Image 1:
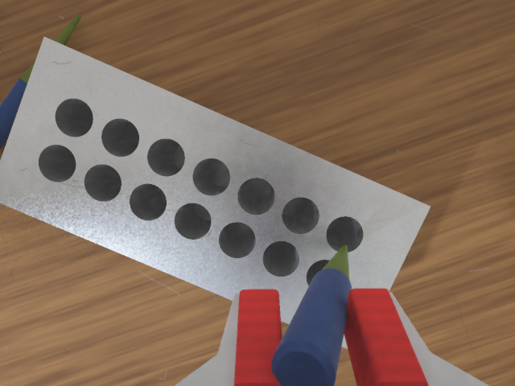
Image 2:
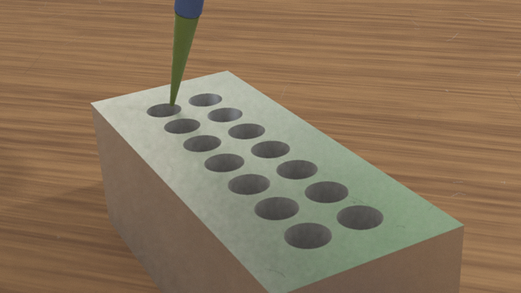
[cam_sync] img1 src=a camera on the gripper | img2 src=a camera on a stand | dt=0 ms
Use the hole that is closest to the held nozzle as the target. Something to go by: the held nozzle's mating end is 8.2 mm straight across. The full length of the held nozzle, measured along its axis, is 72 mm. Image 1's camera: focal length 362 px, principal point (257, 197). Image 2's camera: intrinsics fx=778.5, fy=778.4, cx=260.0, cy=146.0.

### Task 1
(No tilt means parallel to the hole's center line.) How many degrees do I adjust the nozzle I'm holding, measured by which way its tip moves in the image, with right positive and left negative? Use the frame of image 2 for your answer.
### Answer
13°

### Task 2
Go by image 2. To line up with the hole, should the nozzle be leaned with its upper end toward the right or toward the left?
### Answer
Its upper end should be leaned toward the left.

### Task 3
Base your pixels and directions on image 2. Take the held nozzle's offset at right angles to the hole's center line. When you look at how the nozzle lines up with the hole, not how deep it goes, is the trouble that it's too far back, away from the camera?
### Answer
Yes

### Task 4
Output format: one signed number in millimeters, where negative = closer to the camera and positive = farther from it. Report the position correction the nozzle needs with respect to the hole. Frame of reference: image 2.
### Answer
-2.8

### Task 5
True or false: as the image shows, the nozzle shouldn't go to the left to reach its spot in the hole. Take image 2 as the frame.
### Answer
False

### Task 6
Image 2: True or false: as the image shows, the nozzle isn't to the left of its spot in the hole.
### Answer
True

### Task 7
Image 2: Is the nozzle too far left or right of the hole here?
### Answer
right

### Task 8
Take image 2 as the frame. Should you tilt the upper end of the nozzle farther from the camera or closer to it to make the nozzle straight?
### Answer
farther

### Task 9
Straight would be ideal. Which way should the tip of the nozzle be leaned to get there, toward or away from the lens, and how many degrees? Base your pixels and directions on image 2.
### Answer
Toward the lens, 12°
